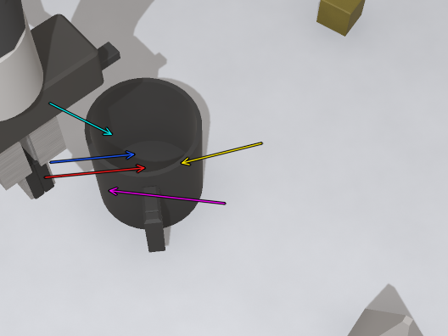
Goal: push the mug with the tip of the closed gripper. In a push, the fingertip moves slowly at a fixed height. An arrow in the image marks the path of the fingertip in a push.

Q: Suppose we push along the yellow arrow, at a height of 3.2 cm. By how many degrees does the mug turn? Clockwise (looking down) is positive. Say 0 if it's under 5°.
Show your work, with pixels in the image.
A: The push goes from [261, 143] to [182, 163].
In the image, it goes mostly left.
The center of mass is at [149, 168].
The push's line passes through the center of mass.
Pushing left, through the center of mass, slides it with almost no turn.
Answer: 0
